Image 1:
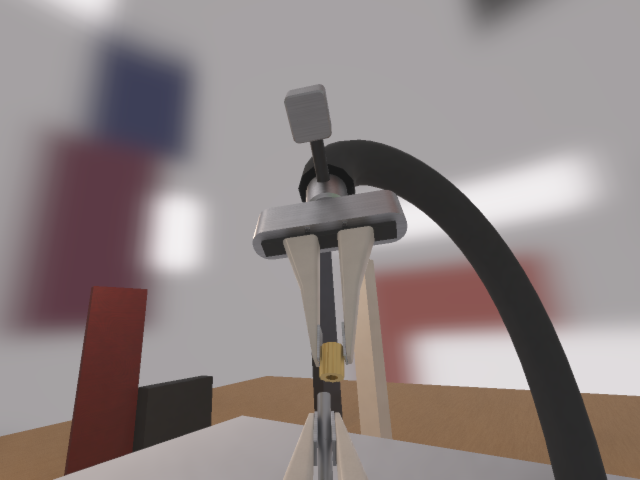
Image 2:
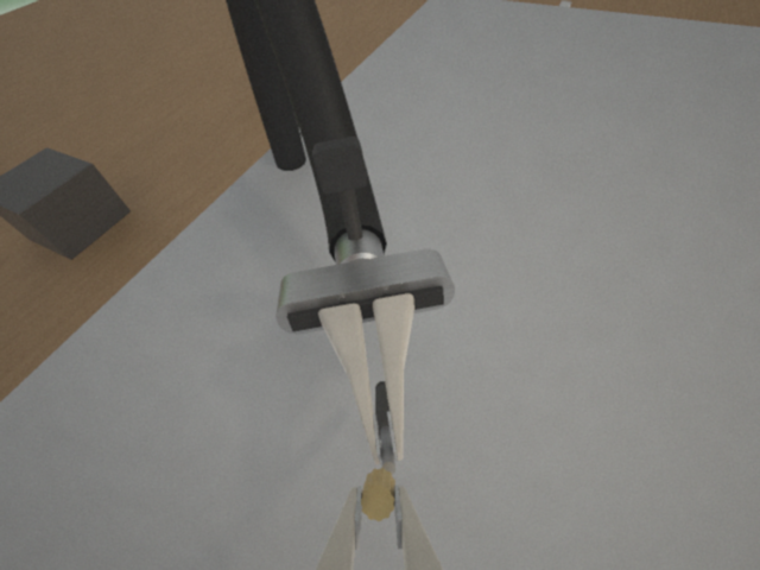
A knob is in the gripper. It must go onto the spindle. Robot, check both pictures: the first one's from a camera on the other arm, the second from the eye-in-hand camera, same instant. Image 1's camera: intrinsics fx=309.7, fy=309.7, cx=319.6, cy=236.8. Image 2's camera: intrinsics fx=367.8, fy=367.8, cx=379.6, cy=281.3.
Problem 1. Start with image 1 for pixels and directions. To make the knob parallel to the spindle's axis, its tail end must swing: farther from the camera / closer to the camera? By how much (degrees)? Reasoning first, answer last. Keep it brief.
Leading end at (331, 377)
10 mm back along its center line: (332, 360)
If it were straight, that would be at (331, 361)
The difference has a component of 0.8 px closer to the camera
At about 0.84 px/mm, that's 0.8 / 0.84 = 1.0 mm
Its tail end leans asin(1.0 / 10) = 6° that way, so its leading end points farther from the camera
Final answer: farther, 6°

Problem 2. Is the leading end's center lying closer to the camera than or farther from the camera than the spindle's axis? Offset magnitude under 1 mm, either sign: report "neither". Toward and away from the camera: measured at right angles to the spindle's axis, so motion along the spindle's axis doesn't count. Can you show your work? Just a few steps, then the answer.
Image 1: leading end at (331, 377), spindle at (323, 394)
Image 2: leading end at (380, 484), spindle at (388, 468)
Let g be the gap along the axis, d the offset away from image 1's camera, and s the offset to the right in image 1
s ≈ 4.7 mm
In image 1 it looks 8.9 mm out along the axis: 0.92 g - 0.39 d + 0.01 s = 8.9
In image 2 it looks 6.1 mm out along the axis: 0.42 g + 0.9 d + 0.08 s = 6.1
Solving: g = 10.3 mm, d = 1.6 mm
Final answer: farther

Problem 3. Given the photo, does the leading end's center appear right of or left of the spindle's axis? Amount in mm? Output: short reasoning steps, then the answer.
Leading end at (331, 377), spindle at (323, 394)
Gap along the axis ≈ 10.2 mm
Pushed straight on, it lands at (332, 395)
Its miss has a component of 8.5 px right
Scale that way ≈ 1.8 px/mm
Offset = 8.5 / 1.8 = 4.7 mm
Final answer: right, 4.7 mm

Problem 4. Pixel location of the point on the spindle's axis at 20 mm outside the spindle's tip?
(323, 360)

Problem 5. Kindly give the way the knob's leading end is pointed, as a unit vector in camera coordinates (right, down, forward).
[-0.05, 0.71, -0.70]

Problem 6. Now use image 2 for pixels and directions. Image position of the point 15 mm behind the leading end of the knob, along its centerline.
(377, 499)

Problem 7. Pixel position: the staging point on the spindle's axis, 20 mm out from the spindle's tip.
(390, 490)

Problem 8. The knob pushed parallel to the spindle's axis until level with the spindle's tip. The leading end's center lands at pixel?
(379, 473)
